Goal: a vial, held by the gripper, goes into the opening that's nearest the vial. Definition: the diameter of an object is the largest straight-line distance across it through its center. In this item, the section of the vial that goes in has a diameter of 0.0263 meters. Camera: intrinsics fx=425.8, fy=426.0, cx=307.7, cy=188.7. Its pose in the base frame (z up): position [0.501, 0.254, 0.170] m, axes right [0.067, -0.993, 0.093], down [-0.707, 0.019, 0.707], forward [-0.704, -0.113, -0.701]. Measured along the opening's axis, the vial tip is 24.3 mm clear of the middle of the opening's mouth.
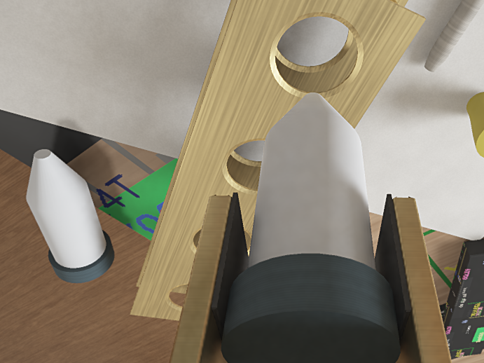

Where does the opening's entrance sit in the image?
[316, 59]
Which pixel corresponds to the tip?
[313, 101]
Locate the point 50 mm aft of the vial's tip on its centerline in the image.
[311, 228]
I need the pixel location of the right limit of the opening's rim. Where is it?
[358, 50]
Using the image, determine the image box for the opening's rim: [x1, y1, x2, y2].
[275, 17, 357, 95]
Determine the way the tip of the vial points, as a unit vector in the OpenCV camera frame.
[0.01, -0.71, 0.70]
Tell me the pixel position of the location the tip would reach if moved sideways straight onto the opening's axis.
[325, 98]
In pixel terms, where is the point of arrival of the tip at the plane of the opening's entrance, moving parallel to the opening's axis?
[305, 62]
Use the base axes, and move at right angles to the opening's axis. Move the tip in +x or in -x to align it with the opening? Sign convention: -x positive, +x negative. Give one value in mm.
-1.3
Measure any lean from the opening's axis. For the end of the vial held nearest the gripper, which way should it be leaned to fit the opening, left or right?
right
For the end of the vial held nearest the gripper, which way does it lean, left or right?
left
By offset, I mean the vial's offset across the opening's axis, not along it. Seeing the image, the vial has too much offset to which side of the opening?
The left
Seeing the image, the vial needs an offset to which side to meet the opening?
The right
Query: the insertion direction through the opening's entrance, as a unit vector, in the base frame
[0.00, 0.00, -1.00]
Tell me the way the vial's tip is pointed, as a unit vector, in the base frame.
[0.01, -0.11, -0.99]
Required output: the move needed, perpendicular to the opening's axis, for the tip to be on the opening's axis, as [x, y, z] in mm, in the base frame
[1.3, -3.7, 0.0]
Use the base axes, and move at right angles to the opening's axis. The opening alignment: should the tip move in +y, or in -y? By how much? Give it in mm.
-y, 3.7 mm
